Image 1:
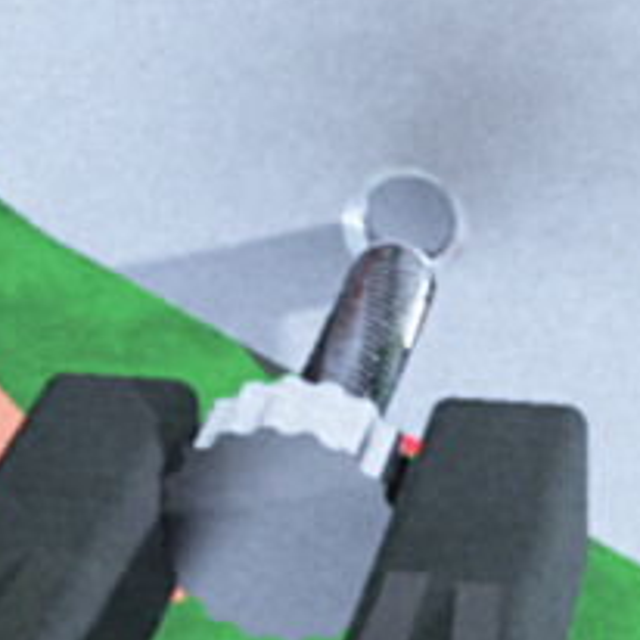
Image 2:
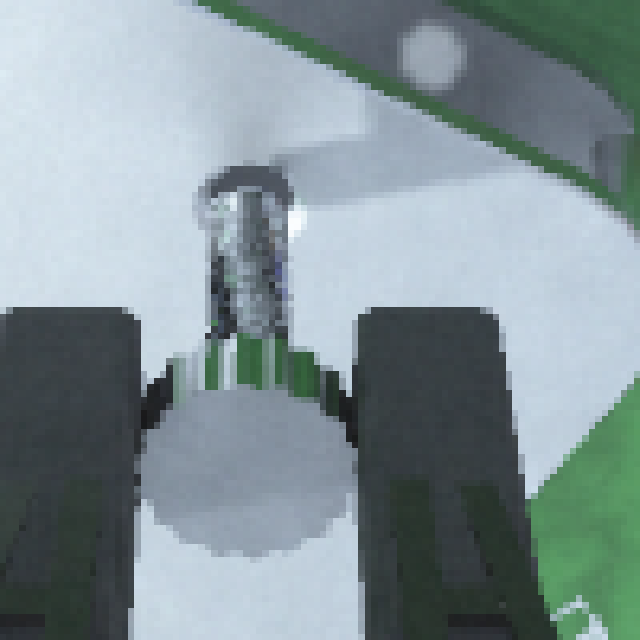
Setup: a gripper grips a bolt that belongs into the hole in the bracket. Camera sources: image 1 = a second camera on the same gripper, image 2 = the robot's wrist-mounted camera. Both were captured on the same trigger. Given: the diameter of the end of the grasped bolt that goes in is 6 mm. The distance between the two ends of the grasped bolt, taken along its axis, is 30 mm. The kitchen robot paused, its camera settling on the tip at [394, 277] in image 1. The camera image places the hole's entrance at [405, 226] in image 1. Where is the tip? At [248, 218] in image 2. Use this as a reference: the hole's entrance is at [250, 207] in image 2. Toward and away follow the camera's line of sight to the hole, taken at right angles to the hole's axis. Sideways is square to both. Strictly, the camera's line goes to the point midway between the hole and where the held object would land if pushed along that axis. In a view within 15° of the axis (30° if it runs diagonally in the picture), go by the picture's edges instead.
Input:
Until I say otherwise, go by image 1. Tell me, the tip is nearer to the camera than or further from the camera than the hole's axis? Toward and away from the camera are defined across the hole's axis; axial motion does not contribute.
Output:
Further
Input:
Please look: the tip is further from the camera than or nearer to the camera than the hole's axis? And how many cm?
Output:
Further, 0.19 cm
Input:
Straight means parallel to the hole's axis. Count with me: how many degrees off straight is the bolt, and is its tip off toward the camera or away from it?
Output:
5 degrees, toward the camera.
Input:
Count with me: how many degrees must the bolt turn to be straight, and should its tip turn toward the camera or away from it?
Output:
5 degrees, away from the camera.
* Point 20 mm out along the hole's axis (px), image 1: [345, 355]
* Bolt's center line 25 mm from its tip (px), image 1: [301, 488]
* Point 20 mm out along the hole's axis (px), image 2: [240, 382]
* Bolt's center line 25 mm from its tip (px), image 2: [247, 426]
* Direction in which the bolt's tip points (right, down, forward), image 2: [0.00, -0.56, 0.83]
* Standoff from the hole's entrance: 0.40 cm
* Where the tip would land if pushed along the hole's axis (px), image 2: [250, 186]
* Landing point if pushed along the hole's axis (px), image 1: [405, 253]
